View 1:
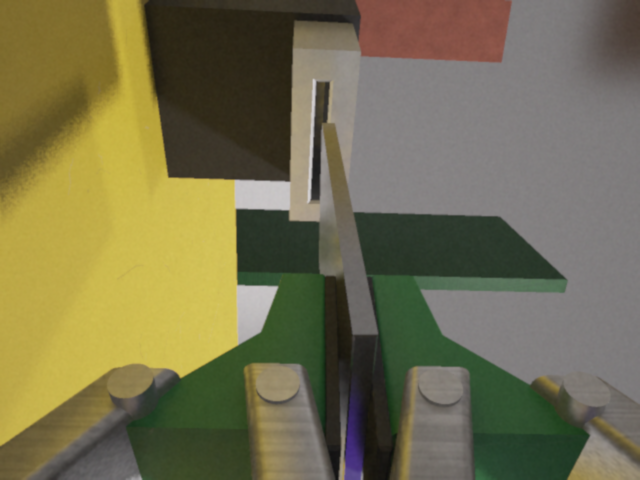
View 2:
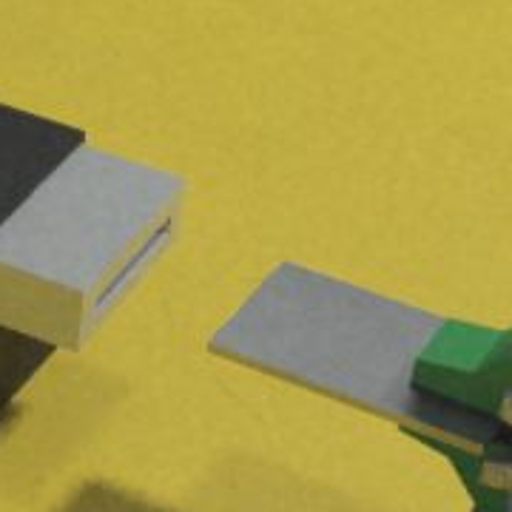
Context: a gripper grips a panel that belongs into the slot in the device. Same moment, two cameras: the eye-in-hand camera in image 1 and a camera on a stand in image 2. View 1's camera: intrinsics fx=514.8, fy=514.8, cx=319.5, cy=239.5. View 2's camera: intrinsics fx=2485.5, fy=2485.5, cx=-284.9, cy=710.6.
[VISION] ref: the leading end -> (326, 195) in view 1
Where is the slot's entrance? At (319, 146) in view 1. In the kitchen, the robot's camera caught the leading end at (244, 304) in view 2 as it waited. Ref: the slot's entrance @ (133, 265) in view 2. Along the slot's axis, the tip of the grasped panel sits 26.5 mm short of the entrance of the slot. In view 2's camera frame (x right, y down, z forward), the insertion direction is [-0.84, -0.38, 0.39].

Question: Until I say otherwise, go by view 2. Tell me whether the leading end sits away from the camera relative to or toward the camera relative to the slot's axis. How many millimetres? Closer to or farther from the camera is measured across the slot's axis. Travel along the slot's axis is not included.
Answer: toward, 1.4 mm
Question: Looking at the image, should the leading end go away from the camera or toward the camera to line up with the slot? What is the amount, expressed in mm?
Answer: away, 1.4 mm
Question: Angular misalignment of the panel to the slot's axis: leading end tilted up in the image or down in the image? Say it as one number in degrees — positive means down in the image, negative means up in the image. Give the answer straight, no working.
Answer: -1
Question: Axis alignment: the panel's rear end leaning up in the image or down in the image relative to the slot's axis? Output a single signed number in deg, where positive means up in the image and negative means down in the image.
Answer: -1
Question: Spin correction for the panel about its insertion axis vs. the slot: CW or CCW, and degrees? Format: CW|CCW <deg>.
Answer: CW 2
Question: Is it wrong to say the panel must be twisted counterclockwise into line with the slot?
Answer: Yes
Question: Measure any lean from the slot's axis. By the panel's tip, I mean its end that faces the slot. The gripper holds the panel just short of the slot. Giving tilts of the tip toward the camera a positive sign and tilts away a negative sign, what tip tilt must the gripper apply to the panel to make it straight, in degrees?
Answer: +3°
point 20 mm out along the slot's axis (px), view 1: (321, 185)
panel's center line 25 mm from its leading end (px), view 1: (334, 262)
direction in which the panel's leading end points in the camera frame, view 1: [-0.05, -0.55, 0.83]
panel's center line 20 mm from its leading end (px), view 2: (331, 336)
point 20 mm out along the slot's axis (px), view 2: (218, 294)
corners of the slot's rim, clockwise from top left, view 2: (169, 219), (167, 232), (96, 312), (98, 298)
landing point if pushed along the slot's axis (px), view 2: (131, 265)
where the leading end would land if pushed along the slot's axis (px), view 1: (322, 142)
